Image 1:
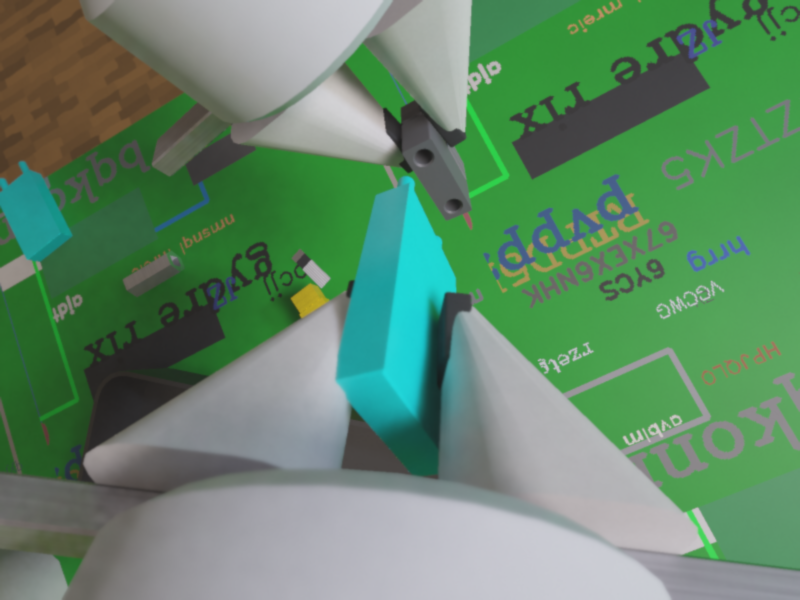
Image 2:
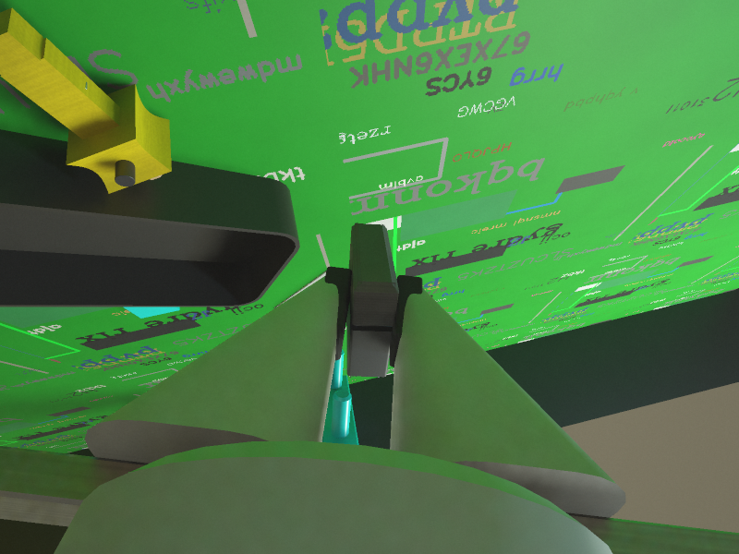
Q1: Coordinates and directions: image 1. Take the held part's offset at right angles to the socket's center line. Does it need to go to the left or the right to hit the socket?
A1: right

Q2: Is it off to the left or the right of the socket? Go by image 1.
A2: left

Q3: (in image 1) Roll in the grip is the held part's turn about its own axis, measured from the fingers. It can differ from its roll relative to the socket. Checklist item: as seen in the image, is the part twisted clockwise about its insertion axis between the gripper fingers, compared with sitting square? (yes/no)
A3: No

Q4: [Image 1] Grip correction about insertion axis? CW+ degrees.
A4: +30°

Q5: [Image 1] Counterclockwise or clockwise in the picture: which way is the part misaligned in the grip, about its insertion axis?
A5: counterclockwise

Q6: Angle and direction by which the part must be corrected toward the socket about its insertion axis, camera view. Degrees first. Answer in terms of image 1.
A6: 5° counterclockwise

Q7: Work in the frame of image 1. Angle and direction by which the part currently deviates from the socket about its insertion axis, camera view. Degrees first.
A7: 5° clockwise

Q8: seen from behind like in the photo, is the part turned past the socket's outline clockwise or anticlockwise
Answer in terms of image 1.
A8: clockwise

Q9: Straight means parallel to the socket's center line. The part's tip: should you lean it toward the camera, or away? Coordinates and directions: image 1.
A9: toward

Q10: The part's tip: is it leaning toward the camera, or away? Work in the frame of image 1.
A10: away

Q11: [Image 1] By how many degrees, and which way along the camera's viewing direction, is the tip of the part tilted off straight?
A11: 10° away from the camera

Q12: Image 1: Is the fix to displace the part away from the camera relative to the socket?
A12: No

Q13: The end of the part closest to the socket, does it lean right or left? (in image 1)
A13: It leans right.

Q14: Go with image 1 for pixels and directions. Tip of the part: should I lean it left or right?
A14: Left.
